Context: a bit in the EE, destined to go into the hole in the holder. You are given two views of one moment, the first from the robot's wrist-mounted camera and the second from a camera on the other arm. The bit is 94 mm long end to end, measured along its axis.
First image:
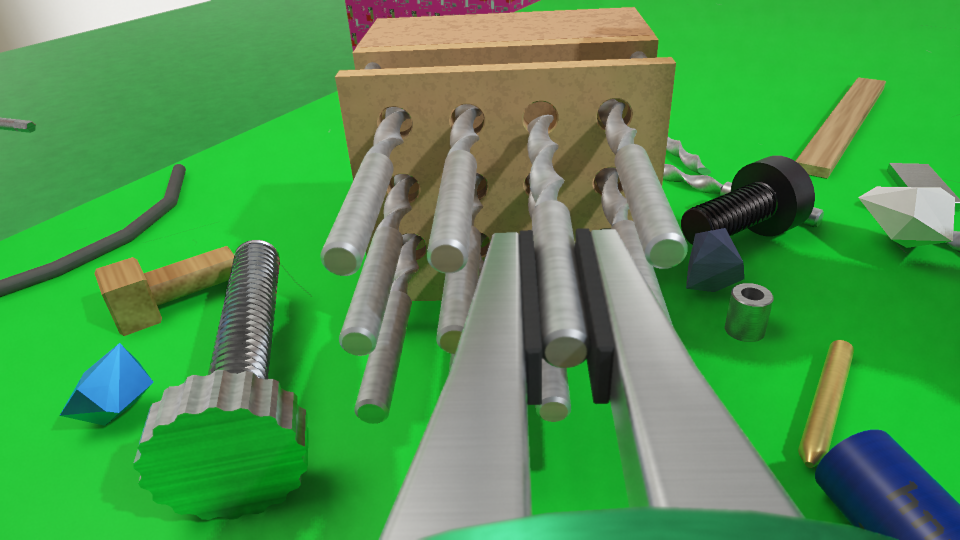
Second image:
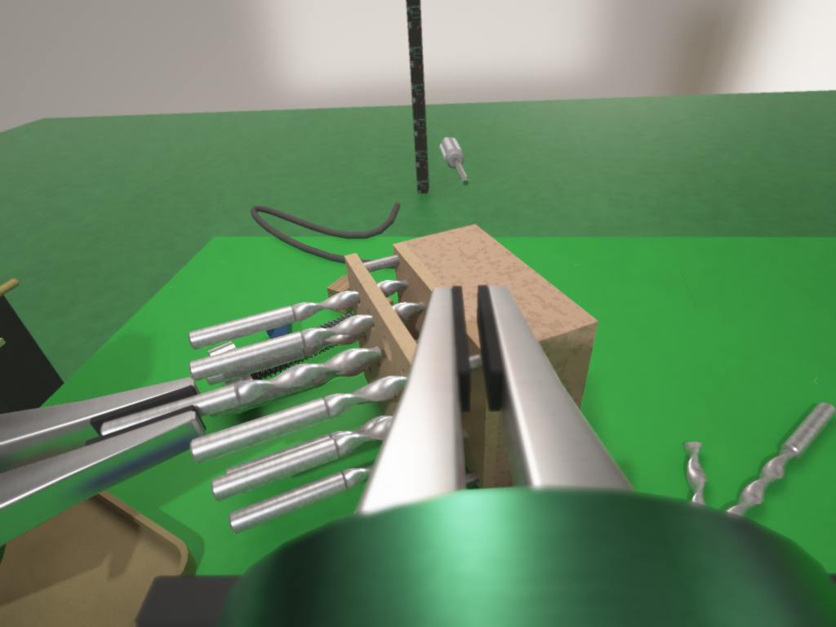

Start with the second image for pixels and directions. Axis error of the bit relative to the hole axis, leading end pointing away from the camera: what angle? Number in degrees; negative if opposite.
0

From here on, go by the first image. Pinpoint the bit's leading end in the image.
[540, 122]

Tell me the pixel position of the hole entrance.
[540, 118]

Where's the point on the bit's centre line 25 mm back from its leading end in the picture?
[544, 161]

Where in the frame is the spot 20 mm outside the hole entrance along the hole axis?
[543, 147]

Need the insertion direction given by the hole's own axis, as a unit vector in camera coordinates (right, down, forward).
[0.03, -0.55, 0.83]

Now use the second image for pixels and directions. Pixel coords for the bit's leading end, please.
[378, 350]

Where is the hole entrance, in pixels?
[387, 348]

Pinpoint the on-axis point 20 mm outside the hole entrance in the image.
[336, 364]

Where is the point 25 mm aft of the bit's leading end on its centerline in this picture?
[314, 370]

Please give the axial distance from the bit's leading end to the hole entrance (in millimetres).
3.4

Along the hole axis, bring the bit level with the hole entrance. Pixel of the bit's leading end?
[387, 348]

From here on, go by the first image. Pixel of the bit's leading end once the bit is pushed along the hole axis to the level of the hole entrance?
[539, 118]
